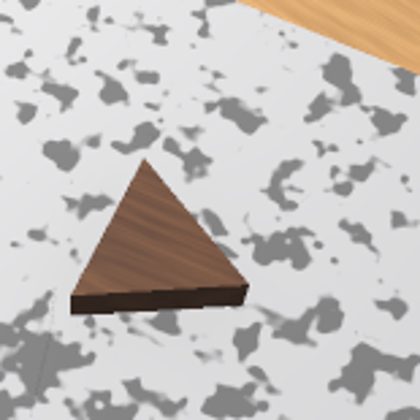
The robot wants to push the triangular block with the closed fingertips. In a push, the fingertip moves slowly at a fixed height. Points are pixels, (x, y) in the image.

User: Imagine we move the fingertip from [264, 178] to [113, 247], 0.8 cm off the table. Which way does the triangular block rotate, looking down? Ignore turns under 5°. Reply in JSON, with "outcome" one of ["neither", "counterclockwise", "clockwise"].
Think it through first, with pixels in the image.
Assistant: In the image, it goes mostly left.
The center of mass is at [152, 255].
The push's line passes above the center of mass.
Pushing left, above the center of mass, turns it counterclockwise.
Answer: {"outcome": "counterclockwise"}
